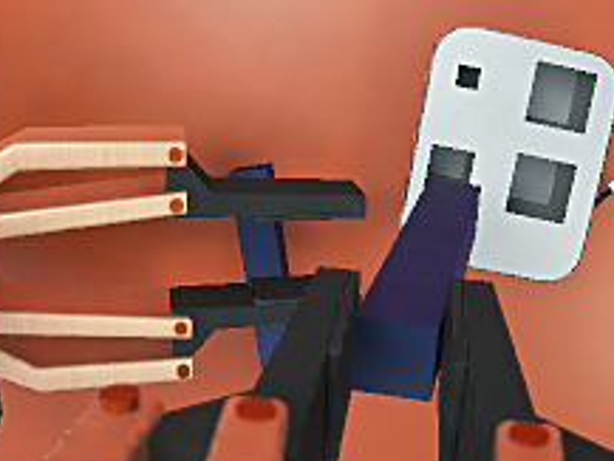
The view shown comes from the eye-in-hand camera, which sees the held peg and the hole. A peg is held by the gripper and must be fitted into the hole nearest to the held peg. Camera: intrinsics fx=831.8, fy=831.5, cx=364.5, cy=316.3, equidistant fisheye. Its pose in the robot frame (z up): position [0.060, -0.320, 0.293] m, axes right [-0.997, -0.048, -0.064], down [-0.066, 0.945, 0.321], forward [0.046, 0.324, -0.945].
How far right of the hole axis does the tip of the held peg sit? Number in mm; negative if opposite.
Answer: -0.8
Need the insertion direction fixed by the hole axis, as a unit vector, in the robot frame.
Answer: [0.00, 0.00, -1.00]
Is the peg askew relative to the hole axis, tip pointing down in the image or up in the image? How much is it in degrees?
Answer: 5° up
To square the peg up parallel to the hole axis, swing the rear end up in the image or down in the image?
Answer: Up
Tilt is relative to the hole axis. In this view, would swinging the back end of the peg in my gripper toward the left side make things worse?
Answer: Yes
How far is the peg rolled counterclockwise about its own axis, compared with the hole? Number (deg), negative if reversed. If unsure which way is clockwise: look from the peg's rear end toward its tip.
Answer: 6
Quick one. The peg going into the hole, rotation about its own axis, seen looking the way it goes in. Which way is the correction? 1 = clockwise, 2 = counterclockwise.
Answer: 1
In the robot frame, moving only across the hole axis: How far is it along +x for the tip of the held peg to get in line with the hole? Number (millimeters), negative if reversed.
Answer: -0.6
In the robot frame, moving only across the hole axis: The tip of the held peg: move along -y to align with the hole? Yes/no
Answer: Yes
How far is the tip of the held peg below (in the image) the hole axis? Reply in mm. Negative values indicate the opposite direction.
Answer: 3.0
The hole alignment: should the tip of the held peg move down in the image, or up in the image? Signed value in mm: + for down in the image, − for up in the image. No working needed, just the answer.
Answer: -3.0
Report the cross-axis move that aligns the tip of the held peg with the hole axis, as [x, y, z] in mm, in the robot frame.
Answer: [-0.6, -3.0, 0.0]
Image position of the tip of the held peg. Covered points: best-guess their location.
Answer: (452, 207)
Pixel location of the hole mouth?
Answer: (449, 169)
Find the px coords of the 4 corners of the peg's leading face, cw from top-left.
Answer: (428, 179), (481, 185), (475, 235), (424, 229)
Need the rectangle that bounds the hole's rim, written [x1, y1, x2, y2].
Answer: [423, 143, 475, 195]
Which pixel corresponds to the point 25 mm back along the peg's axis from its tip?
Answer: (440, 238)
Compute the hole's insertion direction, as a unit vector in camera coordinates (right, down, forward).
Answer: [0.06, -0.32, 0.95]
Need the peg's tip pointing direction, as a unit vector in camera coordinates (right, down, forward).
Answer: [0.21, -0.40, 0.89]
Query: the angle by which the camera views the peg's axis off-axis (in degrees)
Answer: 17
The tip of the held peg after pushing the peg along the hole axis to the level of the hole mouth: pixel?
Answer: (446, 179)
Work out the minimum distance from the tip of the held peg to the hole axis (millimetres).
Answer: 3.1
